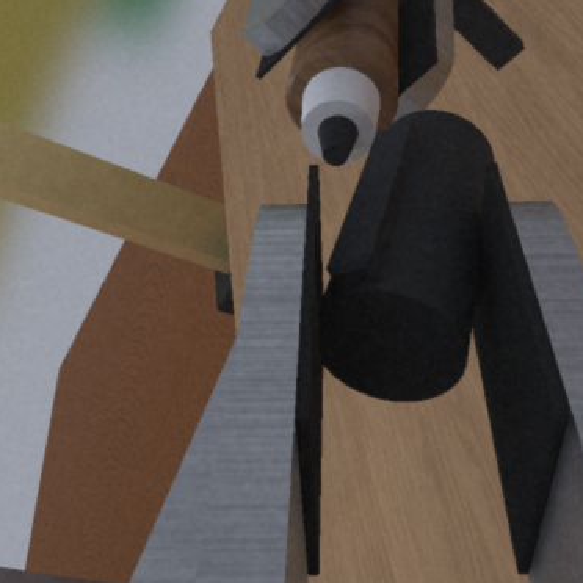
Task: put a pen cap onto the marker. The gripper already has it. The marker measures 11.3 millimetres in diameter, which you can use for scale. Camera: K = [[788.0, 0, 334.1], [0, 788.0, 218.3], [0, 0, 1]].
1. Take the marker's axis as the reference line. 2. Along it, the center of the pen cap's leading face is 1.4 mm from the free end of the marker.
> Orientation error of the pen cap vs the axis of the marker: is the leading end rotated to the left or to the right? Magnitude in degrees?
right, 10°

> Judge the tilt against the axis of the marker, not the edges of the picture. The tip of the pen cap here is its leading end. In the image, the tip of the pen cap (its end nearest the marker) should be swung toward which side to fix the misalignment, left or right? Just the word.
left

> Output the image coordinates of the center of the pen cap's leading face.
(434, 160)

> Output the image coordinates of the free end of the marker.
(335, 155)

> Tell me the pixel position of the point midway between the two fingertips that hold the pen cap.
(399, 243)

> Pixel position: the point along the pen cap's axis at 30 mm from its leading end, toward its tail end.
(394, 324)

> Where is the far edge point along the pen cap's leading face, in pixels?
(431, 207)

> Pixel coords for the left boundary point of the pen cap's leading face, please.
(376, 153)

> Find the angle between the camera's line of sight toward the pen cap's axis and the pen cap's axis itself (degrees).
34°

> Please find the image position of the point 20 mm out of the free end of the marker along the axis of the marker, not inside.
(324, 254)

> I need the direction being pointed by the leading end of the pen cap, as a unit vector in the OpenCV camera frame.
[0.23, -0.60, 0.76]

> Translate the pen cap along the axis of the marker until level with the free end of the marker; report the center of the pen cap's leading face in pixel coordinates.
(434, 154)

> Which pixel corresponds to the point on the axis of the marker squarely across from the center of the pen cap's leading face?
(334, 161)
